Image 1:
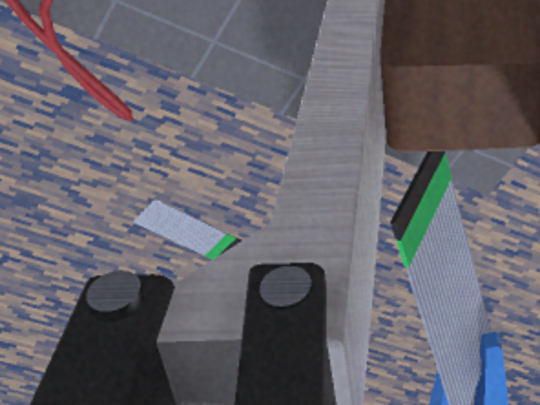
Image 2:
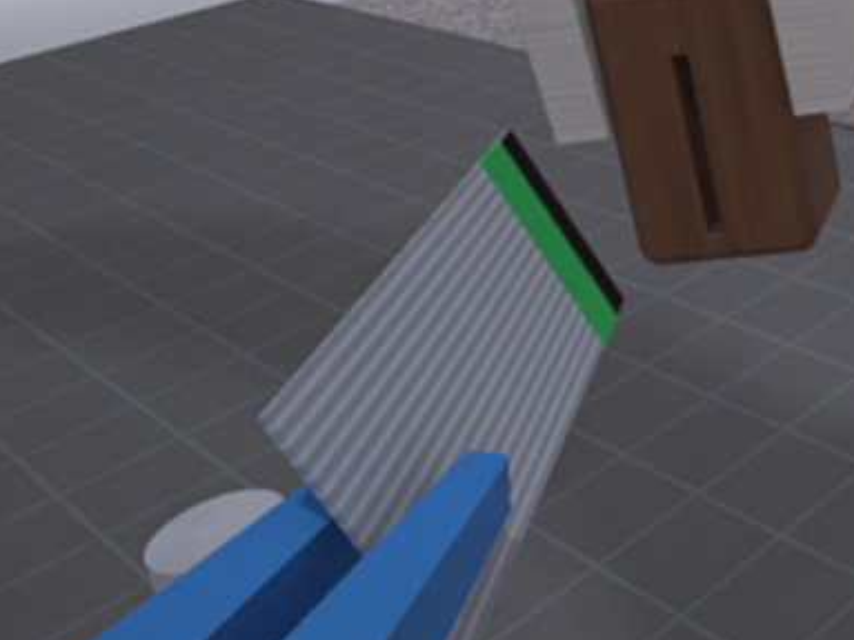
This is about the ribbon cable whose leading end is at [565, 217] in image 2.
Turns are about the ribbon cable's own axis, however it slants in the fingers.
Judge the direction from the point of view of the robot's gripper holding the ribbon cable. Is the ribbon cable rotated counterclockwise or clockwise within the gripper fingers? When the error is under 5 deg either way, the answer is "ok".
counterclockwise
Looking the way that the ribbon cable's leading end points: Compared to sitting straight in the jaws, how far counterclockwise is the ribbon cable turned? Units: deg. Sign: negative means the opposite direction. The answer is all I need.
32
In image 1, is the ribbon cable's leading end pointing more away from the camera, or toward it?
toward
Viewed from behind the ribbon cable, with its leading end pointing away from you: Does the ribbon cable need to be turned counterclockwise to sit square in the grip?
no
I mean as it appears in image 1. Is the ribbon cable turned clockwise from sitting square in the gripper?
yes
